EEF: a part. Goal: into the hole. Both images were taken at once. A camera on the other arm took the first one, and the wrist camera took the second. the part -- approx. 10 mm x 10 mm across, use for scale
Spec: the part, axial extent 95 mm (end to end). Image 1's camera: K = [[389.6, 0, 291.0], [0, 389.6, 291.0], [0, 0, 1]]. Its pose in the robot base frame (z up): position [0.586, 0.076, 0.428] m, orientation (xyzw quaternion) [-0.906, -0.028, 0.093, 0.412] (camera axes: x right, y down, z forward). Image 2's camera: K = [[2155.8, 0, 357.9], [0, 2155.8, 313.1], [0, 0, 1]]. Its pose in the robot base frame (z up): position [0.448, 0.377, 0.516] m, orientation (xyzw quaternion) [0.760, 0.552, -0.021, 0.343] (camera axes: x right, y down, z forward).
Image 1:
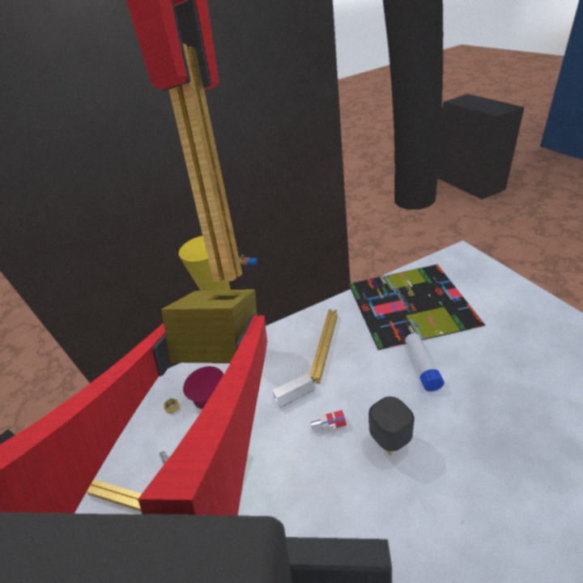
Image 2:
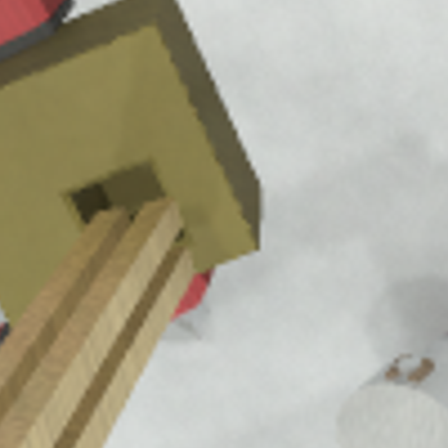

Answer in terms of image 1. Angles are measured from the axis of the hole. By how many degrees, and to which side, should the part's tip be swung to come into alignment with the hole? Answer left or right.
6 degrees, left
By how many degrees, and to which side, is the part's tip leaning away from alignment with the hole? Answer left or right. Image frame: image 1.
6 degrees, right
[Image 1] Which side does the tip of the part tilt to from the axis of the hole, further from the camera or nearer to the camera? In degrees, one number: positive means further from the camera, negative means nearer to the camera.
4
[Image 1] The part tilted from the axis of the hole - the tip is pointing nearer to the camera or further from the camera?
further
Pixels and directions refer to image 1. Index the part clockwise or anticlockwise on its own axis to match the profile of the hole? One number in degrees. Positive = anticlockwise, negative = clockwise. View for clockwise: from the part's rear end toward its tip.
9
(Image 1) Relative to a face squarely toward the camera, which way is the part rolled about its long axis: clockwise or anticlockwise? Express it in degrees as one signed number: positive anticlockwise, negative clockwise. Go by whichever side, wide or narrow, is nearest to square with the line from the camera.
-32
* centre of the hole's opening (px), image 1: (225, 296)
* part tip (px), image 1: (228, 278)
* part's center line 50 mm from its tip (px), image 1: (203, 167)
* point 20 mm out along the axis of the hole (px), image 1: (220, 254)
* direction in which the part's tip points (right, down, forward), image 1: [0.16, 0.94, 0.30]
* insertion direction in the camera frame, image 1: [0.07, 0.97, 0.22]
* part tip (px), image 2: (146, 242)
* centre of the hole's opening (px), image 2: (127, 217)
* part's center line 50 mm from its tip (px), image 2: (52, 393)
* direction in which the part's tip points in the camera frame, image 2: [0.10, -0.34, 0.94]
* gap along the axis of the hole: 8.3 mm
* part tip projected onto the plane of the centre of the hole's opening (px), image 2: (150, 220)
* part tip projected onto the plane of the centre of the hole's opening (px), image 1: (229, 295)
